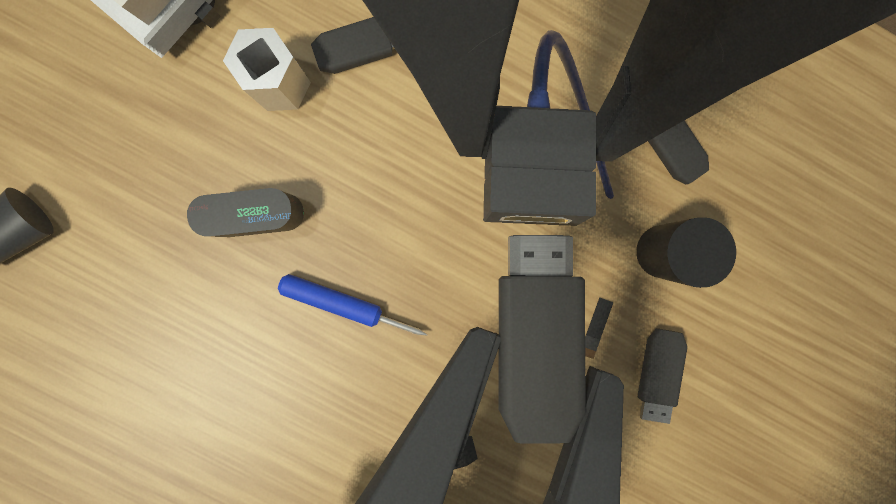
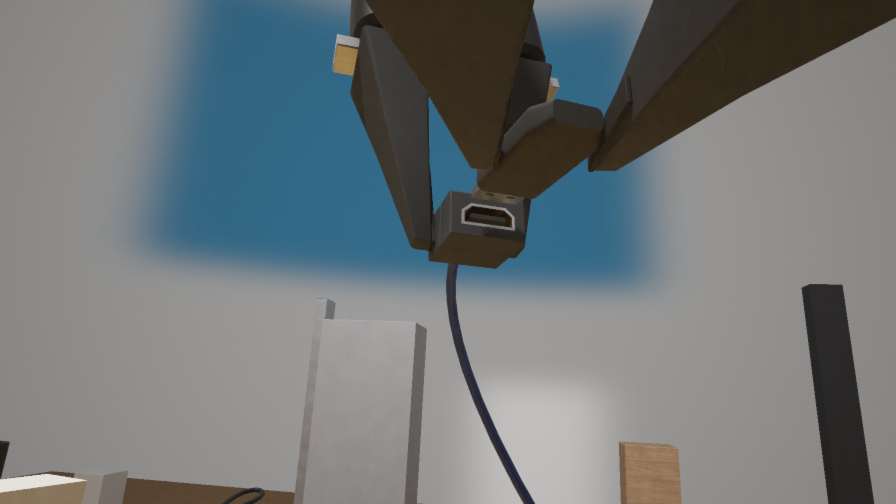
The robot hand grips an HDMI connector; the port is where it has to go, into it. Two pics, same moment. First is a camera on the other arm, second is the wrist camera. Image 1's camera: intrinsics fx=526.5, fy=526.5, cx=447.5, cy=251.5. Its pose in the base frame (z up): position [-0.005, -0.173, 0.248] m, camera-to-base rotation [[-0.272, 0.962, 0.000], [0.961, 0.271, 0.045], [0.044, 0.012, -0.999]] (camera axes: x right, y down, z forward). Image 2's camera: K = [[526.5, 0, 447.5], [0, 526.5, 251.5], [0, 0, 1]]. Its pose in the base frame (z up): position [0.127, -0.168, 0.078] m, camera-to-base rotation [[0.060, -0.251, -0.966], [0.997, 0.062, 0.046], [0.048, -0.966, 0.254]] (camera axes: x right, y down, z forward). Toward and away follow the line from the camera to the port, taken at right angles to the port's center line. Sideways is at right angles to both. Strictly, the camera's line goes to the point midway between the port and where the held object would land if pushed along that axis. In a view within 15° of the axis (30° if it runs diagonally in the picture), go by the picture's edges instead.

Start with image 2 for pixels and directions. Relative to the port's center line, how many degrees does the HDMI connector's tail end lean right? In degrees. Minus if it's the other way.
3.9
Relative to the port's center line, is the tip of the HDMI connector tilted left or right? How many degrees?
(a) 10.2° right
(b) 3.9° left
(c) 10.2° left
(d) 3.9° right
b
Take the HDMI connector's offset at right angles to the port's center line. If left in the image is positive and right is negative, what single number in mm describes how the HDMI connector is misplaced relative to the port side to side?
+3 mm
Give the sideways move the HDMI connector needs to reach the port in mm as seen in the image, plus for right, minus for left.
+3 mm
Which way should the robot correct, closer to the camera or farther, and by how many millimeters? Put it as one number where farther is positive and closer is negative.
-4 mm
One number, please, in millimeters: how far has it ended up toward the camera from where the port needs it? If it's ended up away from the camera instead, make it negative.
-4 mm
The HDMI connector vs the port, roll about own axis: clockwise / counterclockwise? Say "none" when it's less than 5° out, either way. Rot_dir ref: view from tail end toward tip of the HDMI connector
none
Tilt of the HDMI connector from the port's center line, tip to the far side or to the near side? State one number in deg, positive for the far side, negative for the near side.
2.1
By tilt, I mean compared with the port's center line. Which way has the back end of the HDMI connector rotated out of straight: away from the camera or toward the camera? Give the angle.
Toward the camera, 2.1°
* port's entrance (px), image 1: [536, 219]
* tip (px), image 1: [541, 235]
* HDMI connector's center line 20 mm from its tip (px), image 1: [541, 326]
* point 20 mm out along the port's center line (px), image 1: [535, 306]
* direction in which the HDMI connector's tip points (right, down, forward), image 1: [0.01, -1.00, 0.04]
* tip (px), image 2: [493, 194]
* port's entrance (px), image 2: [488, 216]
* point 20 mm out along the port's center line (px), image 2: [516, 184]
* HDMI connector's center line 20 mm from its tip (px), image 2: [525, 164]
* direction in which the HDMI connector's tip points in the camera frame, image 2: [-0.32, 0.28, 0.90]
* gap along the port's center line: 5 mm
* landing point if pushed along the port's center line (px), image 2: [488, 201]
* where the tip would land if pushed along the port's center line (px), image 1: [541, 215]
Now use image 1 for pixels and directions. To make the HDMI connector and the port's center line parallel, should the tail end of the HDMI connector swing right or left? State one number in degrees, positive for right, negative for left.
-1.0
